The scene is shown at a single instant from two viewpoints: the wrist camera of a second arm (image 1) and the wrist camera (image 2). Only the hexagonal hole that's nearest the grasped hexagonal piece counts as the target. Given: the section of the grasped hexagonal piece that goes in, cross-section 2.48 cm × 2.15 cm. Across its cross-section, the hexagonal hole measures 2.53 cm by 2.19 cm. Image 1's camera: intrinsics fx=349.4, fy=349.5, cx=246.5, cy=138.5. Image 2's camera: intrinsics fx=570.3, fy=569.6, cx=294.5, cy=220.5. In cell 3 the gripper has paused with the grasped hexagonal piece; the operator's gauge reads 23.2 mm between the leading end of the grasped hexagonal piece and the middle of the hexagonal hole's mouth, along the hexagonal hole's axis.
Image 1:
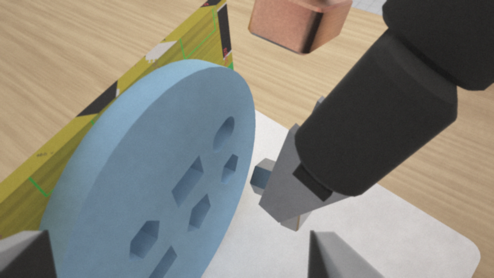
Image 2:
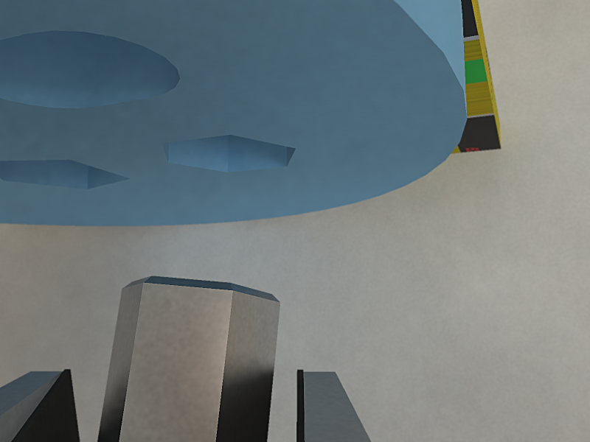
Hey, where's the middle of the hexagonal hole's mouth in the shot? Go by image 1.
(229, 169)

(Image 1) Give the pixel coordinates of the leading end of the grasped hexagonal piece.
(258, 174)

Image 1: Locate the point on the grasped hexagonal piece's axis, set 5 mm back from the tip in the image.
(264, 177)

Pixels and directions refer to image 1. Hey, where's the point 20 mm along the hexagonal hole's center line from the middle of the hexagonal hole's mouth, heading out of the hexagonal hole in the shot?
(254, 179)

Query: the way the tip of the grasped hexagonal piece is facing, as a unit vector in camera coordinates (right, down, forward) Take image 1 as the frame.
[-0.84, -0.28, 0.46]

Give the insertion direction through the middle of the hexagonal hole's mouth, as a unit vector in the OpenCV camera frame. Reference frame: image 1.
[-0.88, -0.33, 0.34]

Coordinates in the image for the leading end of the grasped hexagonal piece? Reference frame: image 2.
(201, 287)

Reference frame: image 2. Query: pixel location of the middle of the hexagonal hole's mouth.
(229, 155)

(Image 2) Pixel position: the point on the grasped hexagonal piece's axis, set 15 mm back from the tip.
(189, 387)

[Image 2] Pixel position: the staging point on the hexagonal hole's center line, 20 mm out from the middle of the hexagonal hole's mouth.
(226, 270)

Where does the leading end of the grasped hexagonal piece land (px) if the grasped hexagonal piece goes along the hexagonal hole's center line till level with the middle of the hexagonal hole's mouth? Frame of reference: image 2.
(205, 143)

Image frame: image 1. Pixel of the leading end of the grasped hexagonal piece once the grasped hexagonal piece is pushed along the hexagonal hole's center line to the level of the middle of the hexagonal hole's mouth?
(228, 162)

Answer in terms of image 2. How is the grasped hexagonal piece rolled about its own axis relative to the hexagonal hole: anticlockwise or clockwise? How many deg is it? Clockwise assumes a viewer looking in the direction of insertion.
22° clockwise

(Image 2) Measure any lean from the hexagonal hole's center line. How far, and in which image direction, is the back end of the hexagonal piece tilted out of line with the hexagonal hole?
6° to the left

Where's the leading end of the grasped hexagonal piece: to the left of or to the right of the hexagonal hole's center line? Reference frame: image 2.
Left

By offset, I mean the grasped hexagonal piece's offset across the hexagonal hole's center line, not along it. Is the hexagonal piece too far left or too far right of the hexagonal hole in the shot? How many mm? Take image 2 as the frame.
Left, 4.0 mm

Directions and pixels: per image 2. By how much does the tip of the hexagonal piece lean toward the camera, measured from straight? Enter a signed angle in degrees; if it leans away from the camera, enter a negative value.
-5°

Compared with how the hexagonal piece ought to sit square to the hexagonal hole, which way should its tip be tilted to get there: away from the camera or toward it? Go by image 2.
Toward it

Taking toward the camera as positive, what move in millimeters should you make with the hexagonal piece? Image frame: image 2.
-6.9 mm

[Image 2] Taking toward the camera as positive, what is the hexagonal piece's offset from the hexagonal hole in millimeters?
6.9 mm

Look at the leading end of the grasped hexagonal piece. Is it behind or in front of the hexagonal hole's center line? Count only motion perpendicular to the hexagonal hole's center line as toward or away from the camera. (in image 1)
In front

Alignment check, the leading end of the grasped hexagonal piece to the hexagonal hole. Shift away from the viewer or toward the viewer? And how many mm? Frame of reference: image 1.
6.9 mm away

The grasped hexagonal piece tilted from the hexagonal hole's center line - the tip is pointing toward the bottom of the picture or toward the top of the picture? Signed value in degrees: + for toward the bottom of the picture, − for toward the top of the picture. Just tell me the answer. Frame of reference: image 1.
1

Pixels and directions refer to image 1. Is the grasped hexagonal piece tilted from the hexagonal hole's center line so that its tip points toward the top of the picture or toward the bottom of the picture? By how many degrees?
1° down
